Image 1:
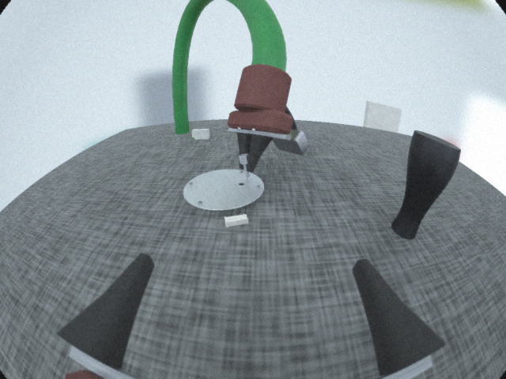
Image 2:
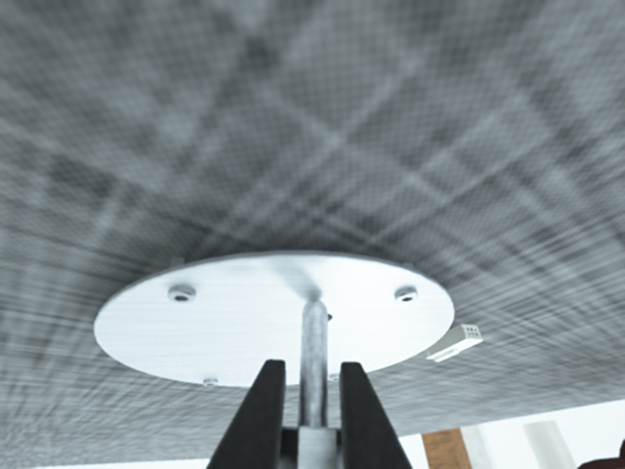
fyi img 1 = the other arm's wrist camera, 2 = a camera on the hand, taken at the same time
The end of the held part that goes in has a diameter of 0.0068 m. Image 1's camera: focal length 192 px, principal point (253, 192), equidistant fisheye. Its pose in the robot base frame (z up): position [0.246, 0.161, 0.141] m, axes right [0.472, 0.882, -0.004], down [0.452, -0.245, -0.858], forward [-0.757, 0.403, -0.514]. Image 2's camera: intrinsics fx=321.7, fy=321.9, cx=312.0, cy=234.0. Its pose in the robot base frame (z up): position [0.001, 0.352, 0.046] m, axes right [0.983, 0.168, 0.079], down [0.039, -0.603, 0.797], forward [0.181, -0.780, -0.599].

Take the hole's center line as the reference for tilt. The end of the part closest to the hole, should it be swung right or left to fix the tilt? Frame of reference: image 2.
It should be swung left.

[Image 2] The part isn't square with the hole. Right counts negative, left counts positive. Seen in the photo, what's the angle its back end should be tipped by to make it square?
-6°

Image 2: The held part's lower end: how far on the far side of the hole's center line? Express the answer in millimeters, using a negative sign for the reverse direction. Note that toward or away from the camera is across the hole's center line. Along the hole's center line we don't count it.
-13.3

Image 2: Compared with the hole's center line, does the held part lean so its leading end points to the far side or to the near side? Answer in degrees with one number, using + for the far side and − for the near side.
-5

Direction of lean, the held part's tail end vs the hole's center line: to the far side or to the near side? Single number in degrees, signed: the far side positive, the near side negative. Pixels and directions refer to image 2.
5
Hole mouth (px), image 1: (241, 183)
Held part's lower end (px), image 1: (248, 180)
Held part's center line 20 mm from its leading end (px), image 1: (246, 168)
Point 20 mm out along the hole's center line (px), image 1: (241, 171)
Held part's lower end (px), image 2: (315, 300)
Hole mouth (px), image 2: (319, 318)
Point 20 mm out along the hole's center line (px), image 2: (326, 390)
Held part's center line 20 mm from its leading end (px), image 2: (313, 382)
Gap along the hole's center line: 0.2 mm
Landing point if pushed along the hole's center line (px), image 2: (315, 299)
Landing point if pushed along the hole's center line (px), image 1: (248, 181)
